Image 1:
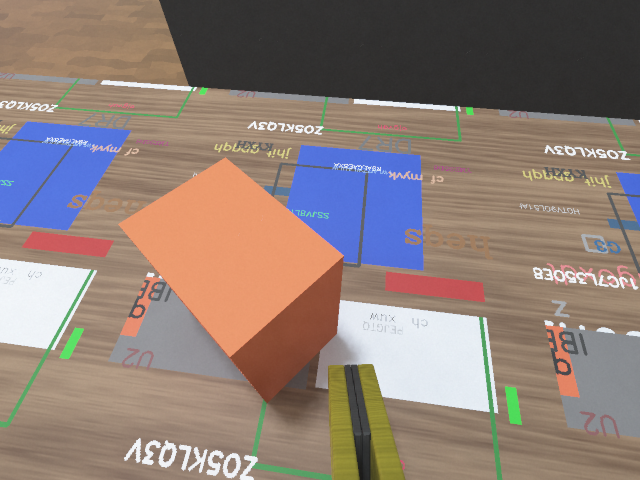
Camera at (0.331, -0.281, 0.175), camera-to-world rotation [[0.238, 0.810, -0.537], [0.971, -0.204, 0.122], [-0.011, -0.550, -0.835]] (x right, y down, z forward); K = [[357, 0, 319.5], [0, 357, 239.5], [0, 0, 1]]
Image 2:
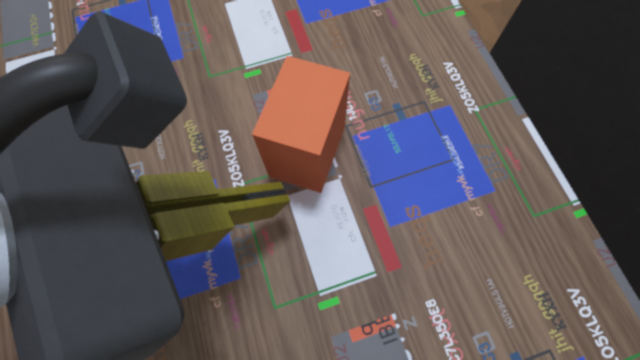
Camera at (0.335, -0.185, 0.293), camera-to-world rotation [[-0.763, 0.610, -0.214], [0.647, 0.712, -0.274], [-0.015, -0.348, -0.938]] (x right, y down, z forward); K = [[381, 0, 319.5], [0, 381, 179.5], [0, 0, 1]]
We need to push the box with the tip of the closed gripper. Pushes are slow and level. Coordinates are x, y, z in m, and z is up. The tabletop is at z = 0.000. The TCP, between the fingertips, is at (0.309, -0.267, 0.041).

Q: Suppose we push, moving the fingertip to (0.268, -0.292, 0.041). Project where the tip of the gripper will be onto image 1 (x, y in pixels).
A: (261, 303)

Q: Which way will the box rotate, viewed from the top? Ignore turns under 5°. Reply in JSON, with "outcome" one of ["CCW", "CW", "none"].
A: {"outcome": "none"}

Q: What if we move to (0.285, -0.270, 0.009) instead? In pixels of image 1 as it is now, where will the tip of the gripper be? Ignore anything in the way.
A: (325, 352)
